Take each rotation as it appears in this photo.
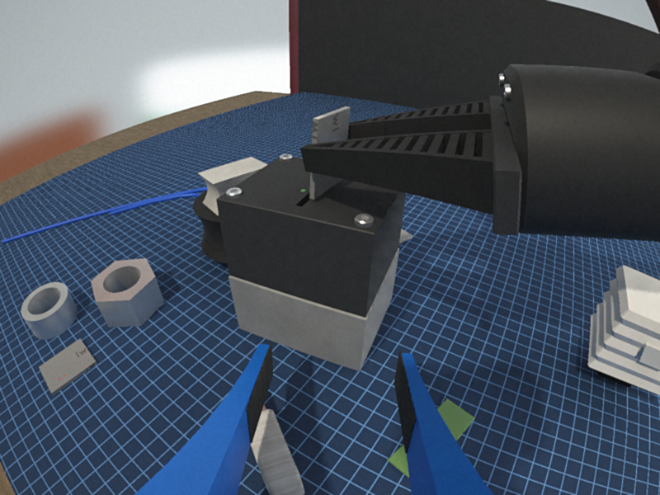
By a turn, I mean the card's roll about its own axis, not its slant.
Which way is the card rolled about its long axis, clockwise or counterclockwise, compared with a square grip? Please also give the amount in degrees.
Clockwise, 8°

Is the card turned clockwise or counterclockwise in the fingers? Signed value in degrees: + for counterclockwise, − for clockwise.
-8
